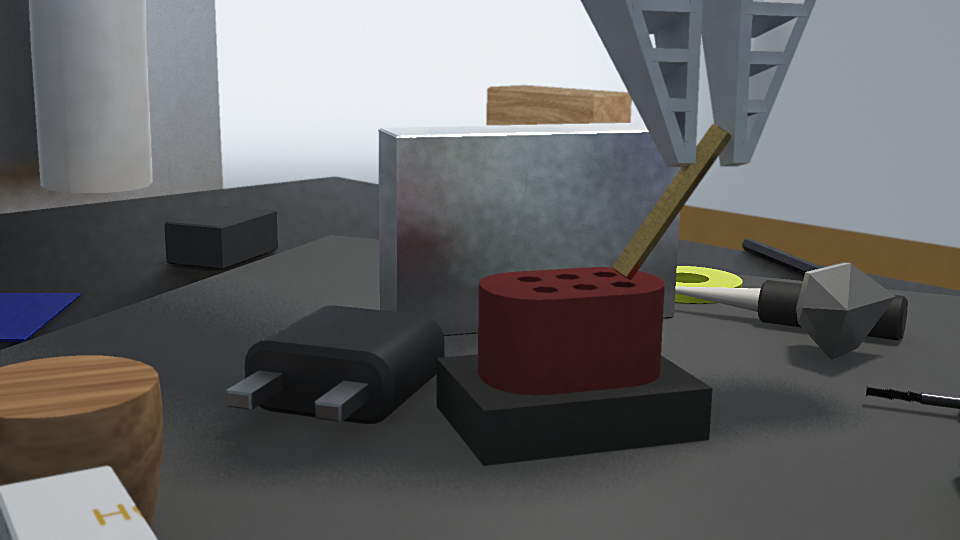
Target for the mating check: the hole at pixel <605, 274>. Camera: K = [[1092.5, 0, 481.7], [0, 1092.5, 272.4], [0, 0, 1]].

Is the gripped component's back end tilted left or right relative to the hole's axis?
Right
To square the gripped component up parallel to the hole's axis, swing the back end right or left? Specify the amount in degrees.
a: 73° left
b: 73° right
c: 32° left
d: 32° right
c
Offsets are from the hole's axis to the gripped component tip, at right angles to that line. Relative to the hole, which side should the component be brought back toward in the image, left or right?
Left
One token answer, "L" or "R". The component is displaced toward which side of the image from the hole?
R
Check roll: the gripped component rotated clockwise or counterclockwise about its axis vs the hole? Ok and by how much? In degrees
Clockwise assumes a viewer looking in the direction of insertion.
Clockwise, 2°
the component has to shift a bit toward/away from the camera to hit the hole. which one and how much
away, 9.4 mm
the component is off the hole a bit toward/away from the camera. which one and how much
toward, 9.4 mm
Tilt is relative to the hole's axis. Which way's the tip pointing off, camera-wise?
Toward the camera.
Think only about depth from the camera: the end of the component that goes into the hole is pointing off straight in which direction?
Toward the camera
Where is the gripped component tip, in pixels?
x=621, y=274
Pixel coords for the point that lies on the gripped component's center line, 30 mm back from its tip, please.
x=698, y=164
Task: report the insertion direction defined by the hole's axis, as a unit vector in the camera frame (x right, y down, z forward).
[-0.01, 0.97, 0.23]
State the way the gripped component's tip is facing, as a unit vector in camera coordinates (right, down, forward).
[-0.56, 0.82, 0.14]
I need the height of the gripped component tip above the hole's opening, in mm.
2.4 mm
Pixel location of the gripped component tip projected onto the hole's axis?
x=605, y=264
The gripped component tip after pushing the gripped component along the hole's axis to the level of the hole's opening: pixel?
x=620, y=284
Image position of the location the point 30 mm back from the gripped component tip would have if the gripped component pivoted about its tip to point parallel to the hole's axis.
x=626, y=142
